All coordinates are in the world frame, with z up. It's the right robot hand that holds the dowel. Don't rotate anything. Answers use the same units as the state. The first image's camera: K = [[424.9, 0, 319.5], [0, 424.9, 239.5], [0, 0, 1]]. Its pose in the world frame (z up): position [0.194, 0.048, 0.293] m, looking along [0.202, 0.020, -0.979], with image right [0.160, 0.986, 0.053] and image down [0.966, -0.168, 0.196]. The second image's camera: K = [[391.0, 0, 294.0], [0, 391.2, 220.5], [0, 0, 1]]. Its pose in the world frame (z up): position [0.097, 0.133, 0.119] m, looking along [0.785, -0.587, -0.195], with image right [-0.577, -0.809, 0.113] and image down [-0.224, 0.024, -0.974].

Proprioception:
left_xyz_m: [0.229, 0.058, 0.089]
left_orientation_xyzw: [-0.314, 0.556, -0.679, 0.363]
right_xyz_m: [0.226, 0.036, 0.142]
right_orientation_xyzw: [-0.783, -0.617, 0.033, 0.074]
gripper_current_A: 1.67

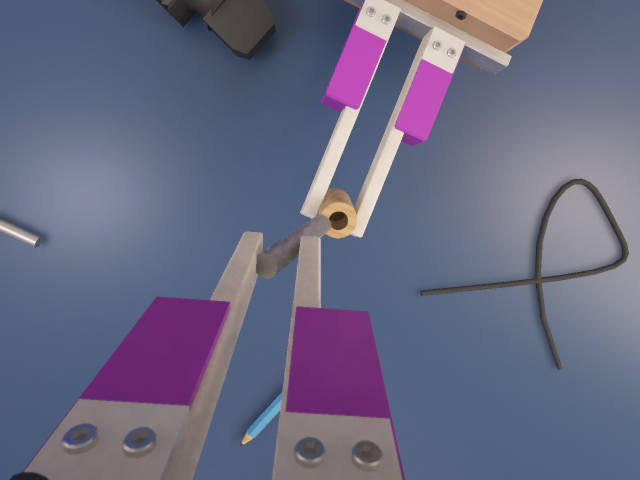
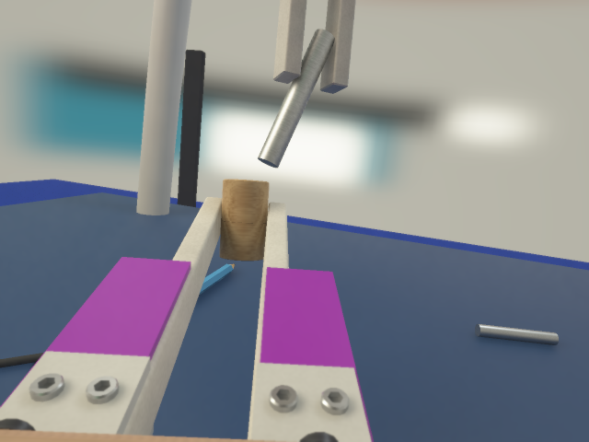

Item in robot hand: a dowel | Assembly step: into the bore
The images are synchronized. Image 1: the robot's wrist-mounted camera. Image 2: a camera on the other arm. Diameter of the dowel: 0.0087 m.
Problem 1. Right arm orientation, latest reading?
[-0.783, -0.617, 0.033, 0.074]

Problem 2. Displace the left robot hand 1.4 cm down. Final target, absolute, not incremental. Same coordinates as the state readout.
[0.229, 0.058, 0.075]

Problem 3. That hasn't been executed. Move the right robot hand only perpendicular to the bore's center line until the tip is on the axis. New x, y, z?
[0.228, 0.044, 0.142]
